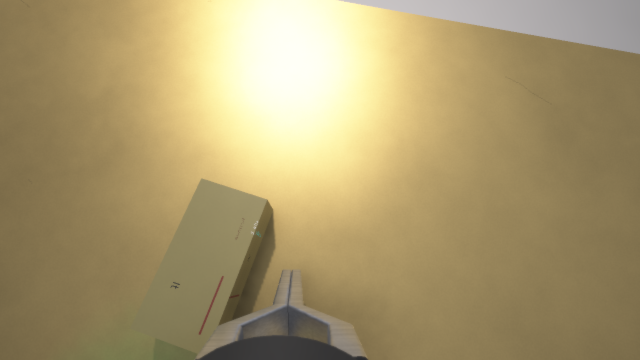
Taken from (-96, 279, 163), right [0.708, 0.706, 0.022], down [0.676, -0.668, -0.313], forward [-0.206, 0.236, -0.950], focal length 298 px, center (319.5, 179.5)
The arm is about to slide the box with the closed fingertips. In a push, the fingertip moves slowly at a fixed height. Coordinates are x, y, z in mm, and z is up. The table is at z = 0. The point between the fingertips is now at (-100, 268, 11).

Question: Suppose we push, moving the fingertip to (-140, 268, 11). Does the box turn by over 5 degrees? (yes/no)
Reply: yes

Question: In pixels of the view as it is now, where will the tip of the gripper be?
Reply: (237, 230)
